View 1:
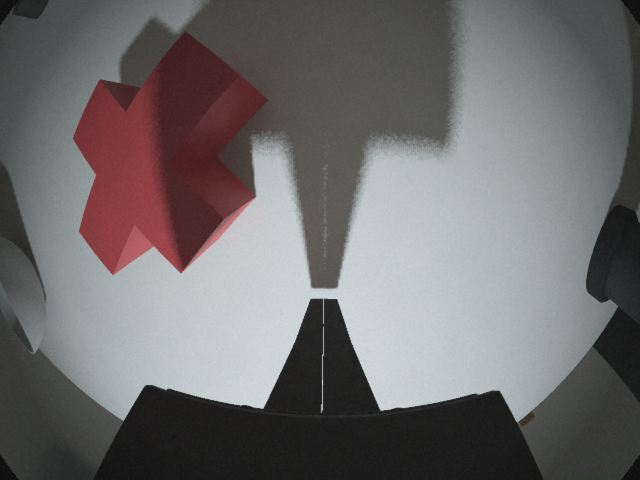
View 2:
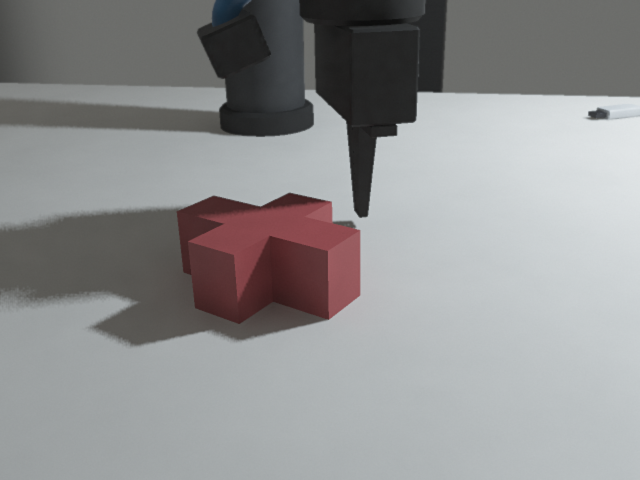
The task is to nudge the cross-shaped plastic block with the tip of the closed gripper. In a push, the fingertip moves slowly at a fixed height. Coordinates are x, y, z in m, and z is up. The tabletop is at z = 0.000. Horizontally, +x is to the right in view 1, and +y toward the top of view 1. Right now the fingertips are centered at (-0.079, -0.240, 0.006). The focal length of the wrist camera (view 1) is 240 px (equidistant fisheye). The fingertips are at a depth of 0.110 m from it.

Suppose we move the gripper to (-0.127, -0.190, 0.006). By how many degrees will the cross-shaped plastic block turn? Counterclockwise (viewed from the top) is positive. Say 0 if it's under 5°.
0
